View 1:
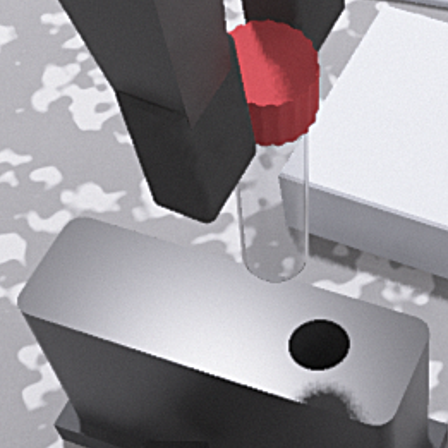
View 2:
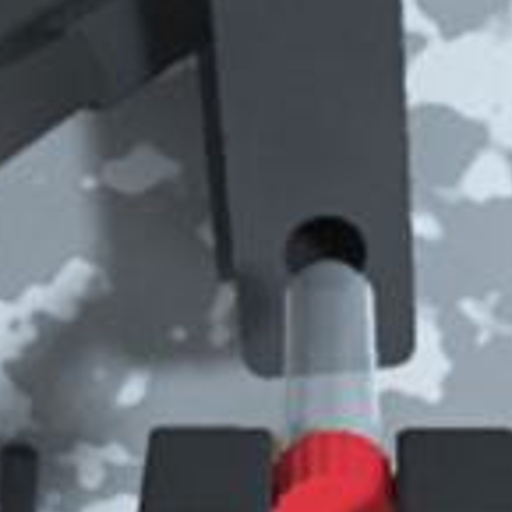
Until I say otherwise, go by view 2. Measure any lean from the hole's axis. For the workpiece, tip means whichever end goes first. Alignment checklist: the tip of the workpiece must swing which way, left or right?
left
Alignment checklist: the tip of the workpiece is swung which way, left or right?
right
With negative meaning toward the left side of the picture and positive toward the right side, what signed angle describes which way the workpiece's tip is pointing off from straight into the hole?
+5.1°
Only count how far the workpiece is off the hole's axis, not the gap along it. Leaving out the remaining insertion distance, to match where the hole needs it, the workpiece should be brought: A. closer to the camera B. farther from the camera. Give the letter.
B
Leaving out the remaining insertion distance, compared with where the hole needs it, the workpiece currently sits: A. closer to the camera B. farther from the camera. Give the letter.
A
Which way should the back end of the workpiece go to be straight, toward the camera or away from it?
Toward the camera, by 6.9°.
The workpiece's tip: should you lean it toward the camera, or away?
away
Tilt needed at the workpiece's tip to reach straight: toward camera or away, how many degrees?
Away, 6.9°
